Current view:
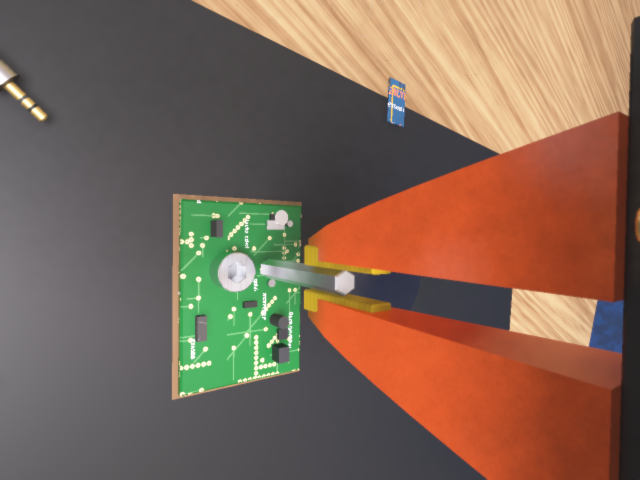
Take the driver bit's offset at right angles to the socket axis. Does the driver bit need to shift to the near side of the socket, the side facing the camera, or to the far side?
near
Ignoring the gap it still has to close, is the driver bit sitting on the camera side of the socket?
No
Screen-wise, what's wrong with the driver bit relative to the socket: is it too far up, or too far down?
It's too far up on the screen.
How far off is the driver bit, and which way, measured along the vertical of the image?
4.2 mm toward the top
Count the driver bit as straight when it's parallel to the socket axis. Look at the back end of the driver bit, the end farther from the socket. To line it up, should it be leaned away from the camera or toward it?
Away
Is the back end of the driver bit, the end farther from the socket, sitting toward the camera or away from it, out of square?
Toward the camera
